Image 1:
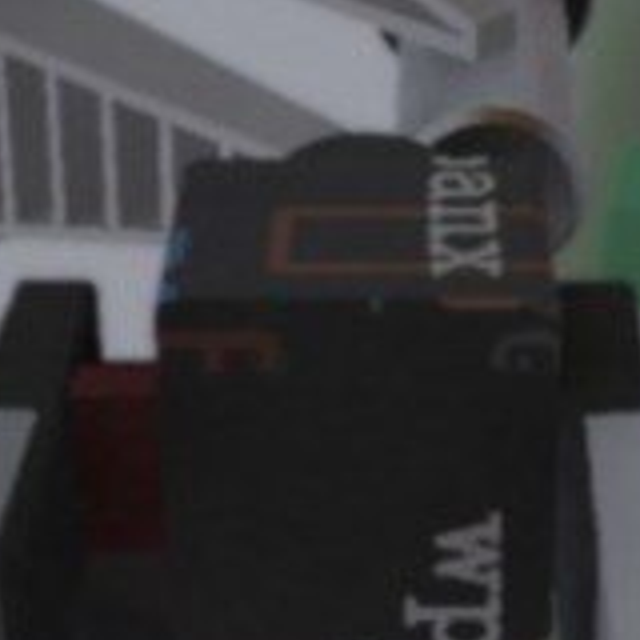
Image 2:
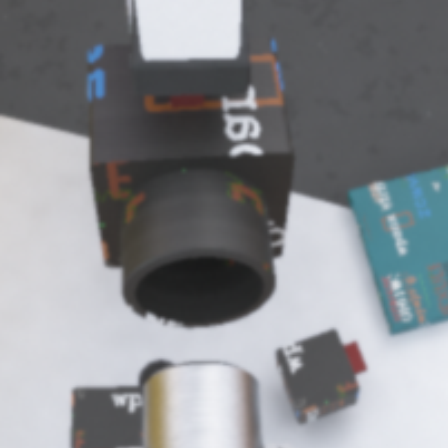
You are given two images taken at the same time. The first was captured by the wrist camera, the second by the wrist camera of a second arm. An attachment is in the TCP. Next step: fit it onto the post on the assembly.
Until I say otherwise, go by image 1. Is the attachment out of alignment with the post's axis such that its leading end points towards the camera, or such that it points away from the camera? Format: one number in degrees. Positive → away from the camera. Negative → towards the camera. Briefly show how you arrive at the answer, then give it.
Leading end at (366, 250)
30 mm back along its center line: (360, 448)
If it were straight, that would be at (354, 462)
The difference has a component of 14.0 px towards the camera
At about 12.4 px/mm, that's 14.0 / 12.4 = 1.1 mm
Its rear end leans asin(1.1 / 30) = 2° that way, so its leading end points away from the camera
Final answer: 2
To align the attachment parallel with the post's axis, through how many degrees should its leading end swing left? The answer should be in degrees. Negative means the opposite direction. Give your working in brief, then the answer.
Leading end at (366, 250)
30 mm back along its center line: (360, 448)
If it were straight, that would be at (354, 462)
The difference has a component of 6.3 px right
At about 14.95 px/mm, that's 6.3 / 14.95 = 0.4 mm
Its rear end leans asin(0.4 / 30) = 1° that way, so its leading end points left
Final answer: -1
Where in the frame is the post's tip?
(489, 200)
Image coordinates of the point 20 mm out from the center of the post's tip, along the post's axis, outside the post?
(495, 322)
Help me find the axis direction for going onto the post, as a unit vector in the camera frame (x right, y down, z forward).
[0.00, -0.37, 0.93]
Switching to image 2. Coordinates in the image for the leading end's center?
(199, 291)
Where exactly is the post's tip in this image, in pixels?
(201, 382)
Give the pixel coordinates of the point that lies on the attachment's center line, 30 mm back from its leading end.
(185, 121)
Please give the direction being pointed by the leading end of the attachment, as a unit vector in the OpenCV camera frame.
[0.03, 0.85, -0.52]
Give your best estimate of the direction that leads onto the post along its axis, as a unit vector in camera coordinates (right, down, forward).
[-0.01, 0.86, -0.51]
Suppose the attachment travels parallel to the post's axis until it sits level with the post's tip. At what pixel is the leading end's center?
(201, 351)
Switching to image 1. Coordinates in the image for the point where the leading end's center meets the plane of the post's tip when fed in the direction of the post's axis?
(369, 199)
